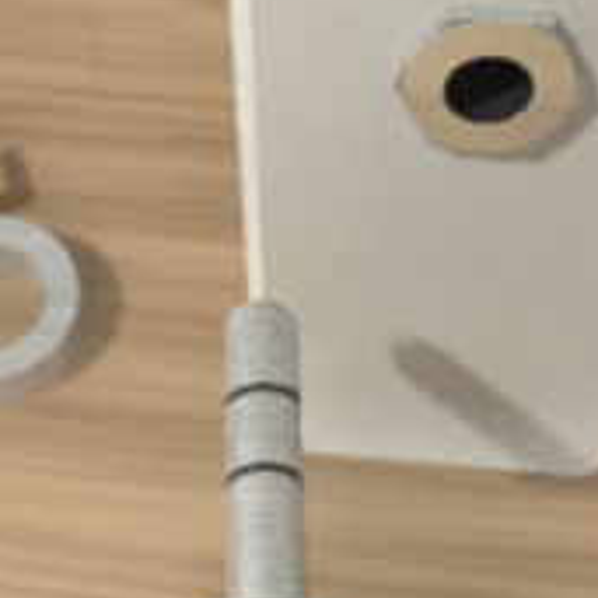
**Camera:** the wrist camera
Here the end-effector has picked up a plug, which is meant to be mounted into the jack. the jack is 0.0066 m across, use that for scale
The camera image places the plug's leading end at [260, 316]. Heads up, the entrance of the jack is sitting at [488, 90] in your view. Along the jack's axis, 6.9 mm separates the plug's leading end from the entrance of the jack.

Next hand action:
Tilt the plug's back end 7 deg to the left and 4 deg further from the camera, pivoting on its tip. Shift the plug 16.1 mm to the right and 20.0 mm nearer to the camera. Then slide it straight in.
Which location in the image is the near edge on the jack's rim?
[496, 54]
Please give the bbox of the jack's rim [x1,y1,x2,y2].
[442, 54, 535, 124]
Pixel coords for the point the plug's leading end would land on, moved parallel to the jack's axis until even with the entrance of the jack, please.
[269, 248]
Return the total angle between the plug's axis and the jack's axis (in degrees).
9 deg
